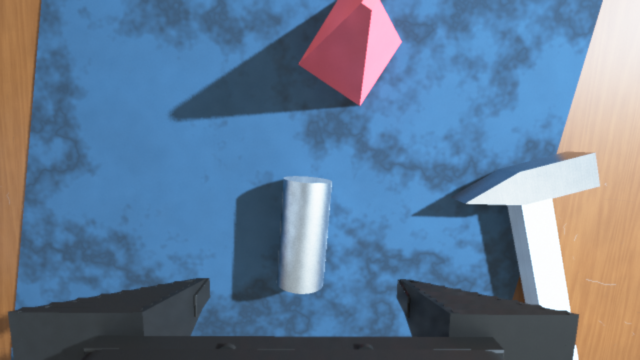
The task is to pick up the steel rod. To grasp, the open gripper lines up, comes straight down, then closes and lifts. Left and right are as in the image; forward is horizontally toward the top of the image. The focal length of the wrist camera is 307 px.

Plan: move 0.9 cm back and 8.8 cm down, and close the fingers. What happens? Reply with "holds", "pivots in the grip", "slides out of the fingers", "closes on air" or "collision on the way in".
slides out of the fingers

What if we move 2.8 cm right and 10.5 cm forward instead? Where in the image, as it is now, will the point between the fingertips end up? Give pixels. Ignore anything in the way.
(377, 23)

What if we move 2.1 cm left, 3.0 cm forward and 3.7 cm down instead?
(266, 201)

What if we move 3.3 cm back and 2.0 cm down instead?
(305, 331)

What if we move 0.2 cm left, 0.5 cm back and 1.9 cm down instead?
(300, 279)

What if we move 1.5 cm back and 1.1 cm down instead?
(305, 306)

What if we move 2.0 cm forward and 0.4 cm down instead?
(303, 239)

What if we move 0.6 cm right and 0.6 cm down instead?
(318, 281)
